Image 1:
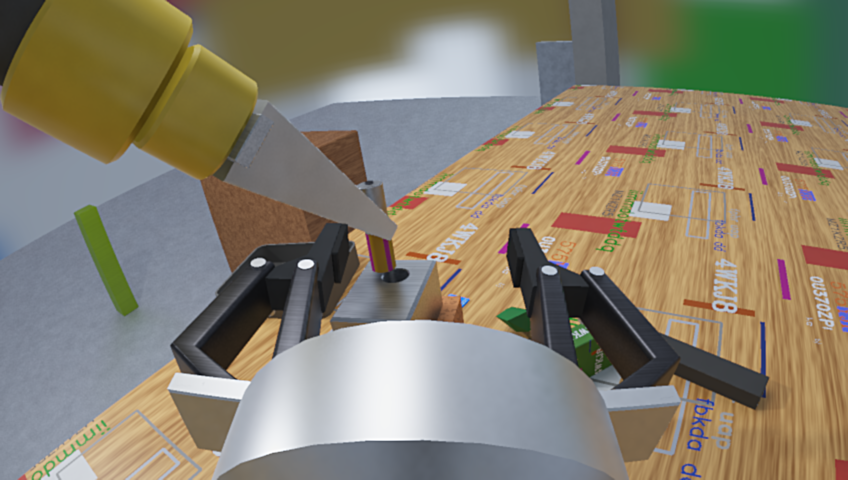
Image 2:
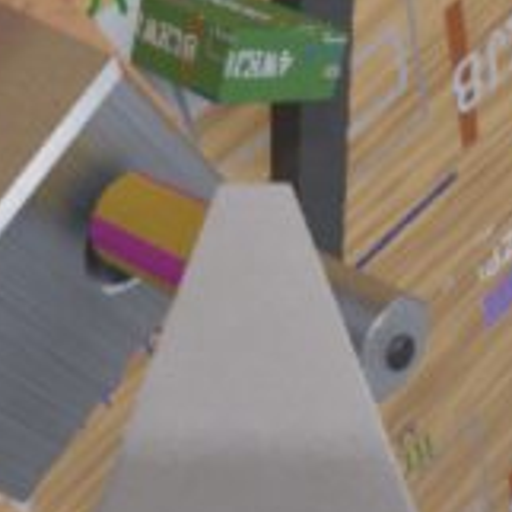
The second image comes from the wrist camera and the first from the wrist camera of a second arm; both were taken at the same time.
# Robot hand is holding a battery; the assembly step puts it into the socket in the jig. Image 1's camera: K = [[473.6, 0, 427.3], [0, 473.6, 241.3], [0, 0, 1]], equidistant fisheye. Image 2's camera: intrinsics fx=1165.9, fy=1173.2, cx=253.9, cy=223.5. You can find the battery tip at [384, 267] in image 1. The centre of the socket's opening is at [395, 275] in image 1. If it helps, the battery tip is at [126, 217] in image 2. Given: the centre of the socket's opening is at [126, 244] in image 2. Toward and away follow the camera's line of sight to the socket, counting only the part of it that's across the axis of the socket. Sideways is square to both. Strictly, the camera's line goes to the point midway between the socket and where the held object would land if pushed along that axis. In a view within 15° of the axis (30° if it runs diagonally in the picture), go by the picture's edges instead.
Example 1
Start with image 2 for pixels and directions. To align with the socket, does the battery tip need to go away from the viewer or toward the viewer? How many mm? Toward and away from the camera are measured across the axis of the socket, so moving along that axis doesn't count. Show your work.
Image 2: leading end at [126, 217], socket at [126, 244]
Image 1: leading end at [384, 267], socket at [395, 275]
Let g be the gap along the axis, d the offset away from image 2's camera, and s the offset downward in image 2
s ≈ -3.5 mm
In image 2 it looks -2.1 mm out along the axis: 0.73 g + 0.68 d + 0.01 s = -2.1
In image 1 it looks -5.6 mm across the axis (right is positive): 0.96 d - 0.28 s = -5.6
Solving: g = 3.6 mm, d = -6.9 mm
So: 6.9 mm away
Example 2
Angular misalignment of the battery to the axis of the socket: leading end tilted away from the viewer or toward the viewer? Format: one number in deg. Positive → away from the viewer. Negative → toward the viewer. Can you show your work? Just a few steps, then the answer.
Leading end at [126, 217]
50 mm back along its center line: [396, 350]
If it were straight, that would be at [380, 374]
The difference has a component of 1.7 px away from the viewer
At about 4.05 px/mm, that's 1.7 / 4.05 = 0.4 mm
Its tail end leans asin(0.4 / 50) = 0° that way
So: 0
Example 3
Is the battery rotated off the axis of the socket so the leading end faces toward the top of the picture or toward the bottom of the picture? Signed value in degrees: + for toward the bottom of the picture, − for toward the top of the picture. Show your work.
Leading end at [126, 217]
50 mm back along its center line: [396, 350]
If it were straight, that would be at [380, 374]
The difference has a component of 28.4 px toward the top of the picture
At about 8.24 px/mm, that's 28.4 / 8.24 = 3.4 mm
Its tail end leans asin(3.4 / 50) = 4° that way, so its leading end points toward the bottom of the picture
So: 4
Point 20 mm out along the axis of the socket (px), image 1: [389, 244]
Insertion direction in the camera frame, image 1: [0.14, 0.88, 0.45]
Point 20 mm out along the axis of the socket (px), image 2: [212, 299]
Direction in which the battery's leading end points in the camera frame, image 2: [-0.73, -0.33, 0.61]
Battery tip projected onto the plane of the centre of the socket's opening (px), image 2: [112, 208]
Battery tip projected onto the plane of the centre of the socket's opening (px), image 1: [385, 272]
